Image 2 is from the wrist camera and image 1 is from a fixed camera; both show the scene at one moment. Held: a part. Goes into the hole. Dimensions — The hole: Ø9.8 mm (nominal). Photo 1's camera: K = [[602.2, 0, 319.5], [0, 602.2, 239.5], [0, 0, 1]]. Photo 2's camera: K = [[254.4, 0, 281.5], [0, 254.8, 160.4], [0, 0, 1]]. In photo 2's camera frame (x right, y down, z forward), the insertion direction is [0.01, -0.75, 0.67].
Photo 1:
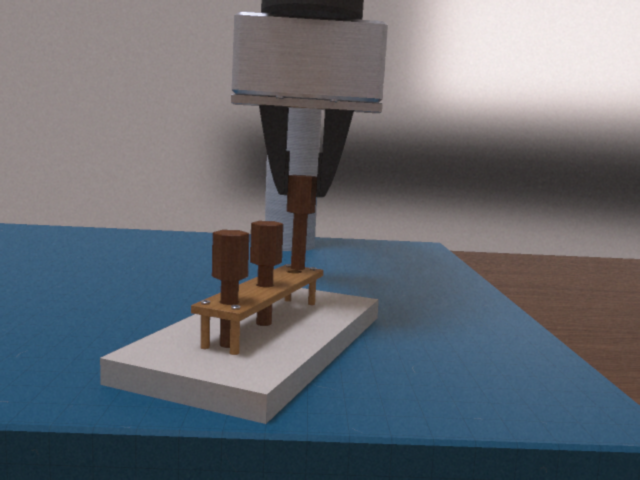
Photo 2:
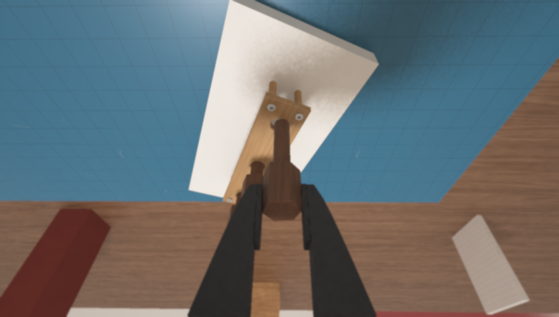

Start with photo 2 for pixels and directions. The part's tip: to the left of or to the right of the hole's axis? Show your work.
Tip at (281, 124), hole at (278, 125)
Gap along the axis ≈ 1.8 mm
Pushed straight in, it lands at (281, 123)
Its miss has a component of 3.7 px to the right
Scale that way ≈ 1.59 px/mm
Offset = 3.7 / 1.59 = 2.3 mm
Answer: Right
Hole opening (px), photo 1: (293, 271)
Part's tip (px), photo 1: (297, 268)
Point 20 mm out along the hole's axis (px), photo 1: (295, 242)
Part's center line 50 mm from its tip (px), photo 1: (301, 194)
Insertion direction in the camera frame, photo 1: [-0.05, 0.98, 0.17]
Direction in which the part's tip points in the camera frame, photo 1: [-0.06, 0.99, 0.15]
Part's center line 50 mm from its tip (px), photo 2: (281, 190)
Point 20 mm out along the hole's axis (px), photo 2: (277, 147)
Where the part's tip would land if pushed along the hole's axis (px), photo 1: (297, 271)

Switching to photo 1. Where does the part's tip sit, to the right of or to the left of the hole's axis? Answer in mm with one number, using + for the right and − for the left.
2.4

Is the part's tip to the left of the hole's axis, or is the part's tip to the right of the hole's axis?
Right
